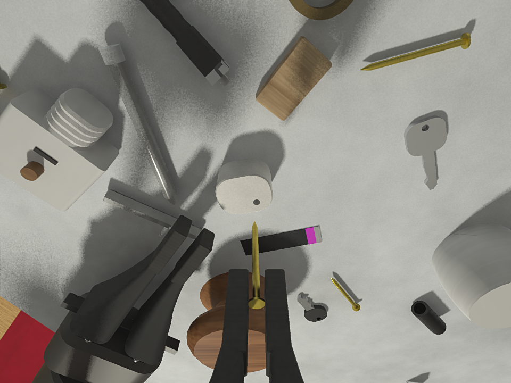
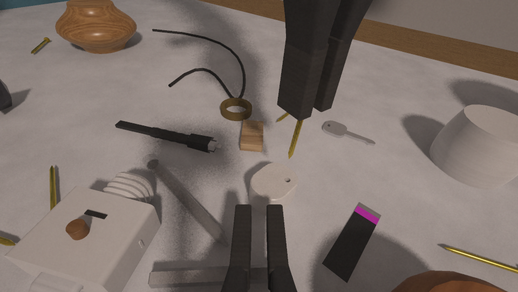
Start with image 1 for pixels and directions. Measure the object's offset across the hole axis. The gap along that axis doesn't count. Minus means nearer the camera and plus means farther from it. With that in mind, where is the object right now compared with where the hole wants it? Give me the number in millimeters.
-1.7 mm

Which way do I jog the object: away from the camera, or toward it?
away

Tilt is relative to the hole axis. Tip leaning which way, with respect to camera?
Toward the camera.

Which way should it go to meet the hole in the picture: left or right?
Right
